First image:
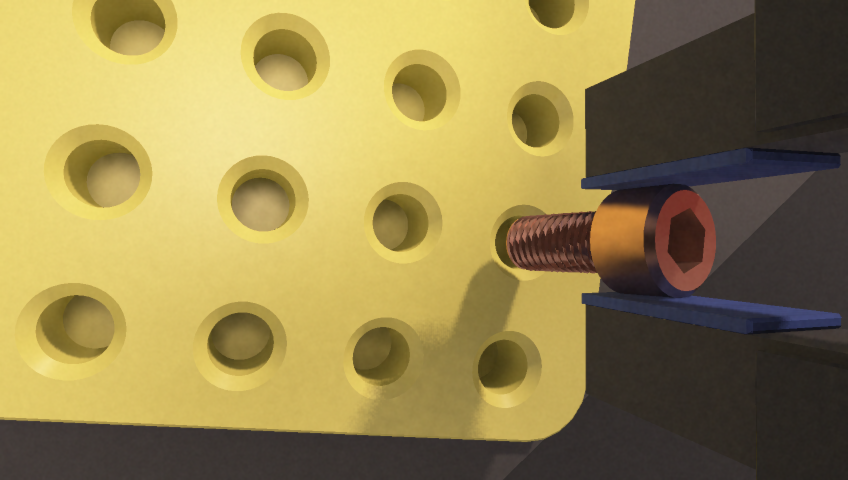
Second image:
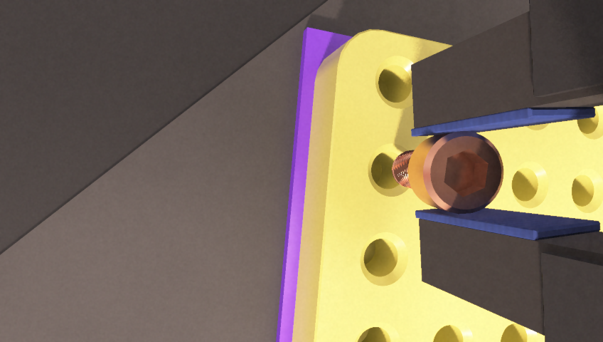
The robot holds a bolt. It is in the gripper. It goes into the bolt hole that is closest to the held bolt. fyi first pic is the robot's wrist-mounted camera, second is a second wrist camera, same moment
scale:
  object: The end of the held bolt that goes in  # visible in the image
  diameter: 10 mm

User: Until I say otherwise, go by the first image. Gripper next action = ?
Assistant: Tilt the bolt's tail end 14° toward the camera, pivoting on its tip. Move the bolt 2 mm away from the camera. Then push it straight in.
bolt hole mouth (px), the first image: (524, 242)
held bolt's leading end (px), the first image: (525, 243)
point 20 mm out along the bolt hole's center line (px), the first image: (585, 242)
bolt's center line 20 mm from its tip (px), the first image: (615, 241)
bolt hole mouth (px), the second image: (391, 170)
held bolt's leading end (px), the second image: (409, 169)
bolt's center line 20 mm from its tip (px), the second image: (440, 171)
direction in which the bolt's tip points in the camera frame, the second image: [-0.06, -0.02, 1.00]
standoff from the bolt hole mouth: 5 mm
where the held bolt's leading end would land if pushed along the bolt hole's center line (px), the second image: (399, 169)
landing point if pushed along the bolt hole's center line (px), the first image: (513, 243)
